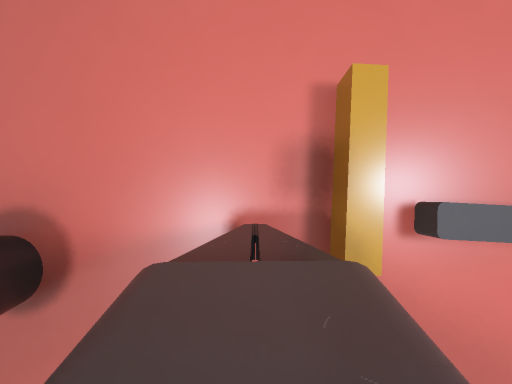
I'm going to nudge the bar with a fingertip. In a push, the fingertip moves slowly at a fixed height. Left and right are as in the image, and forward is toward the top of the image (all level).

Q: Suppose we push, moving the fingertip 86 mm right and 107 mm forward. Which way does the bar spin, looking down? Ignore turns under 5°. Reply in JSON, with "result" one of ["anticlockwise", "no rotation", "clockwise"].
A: {"result": "clockwise"}
